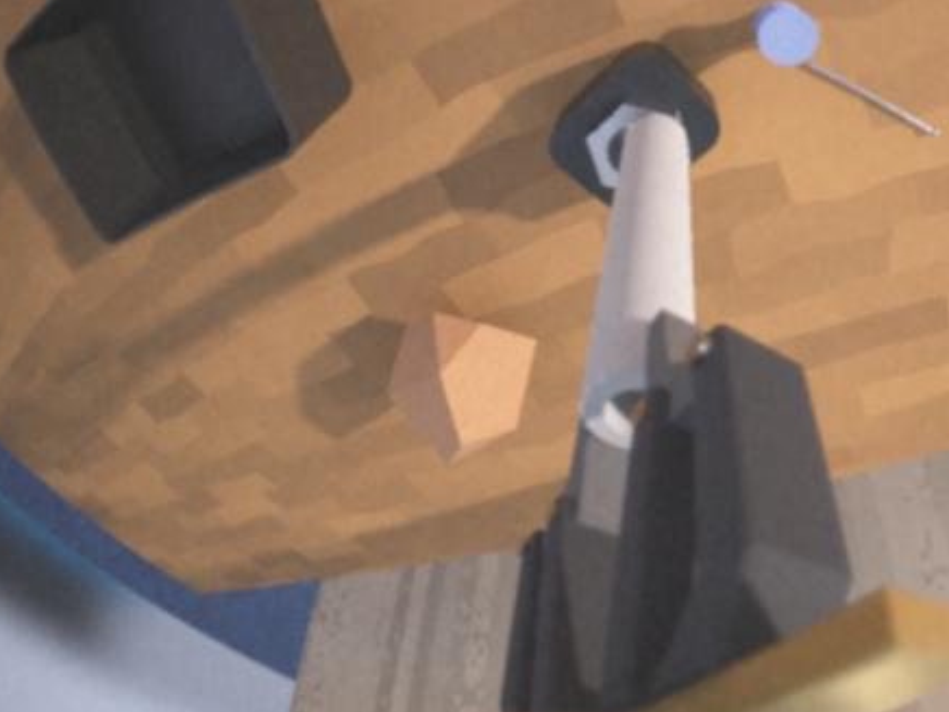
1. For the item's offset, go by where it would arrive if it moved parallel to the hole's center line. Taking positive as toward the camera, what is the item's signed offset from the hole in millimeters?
+5.1 mm
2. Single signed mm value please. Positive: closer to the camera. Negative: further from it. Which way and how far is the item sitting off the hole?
5.1
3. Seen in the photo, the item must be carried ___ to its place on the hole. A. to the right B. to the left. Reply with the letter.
B
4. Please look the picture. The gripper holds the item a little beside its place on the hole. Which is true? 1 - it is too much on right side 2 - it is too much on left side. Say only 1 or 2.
1
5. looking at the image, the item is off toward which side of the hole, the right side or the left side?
the right side
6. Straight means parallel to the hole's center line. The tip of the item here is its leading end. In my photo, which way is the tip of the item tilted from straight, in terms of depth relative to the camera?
Away from the camera
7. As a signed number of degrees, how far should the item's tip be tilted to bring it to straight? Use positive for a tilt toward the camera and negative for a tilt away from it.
+2°
